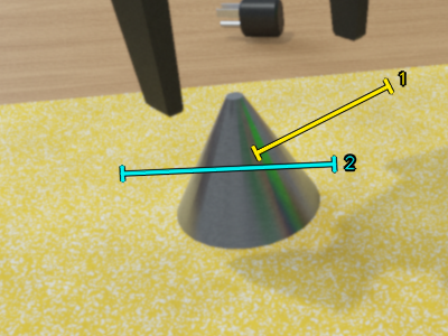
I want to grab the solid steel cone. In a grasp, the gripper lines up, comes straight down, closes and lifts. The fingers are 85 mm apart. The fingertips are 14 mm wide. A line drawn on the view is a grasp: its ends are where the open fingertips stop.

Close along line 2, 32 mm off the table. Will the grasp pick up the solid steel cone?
No
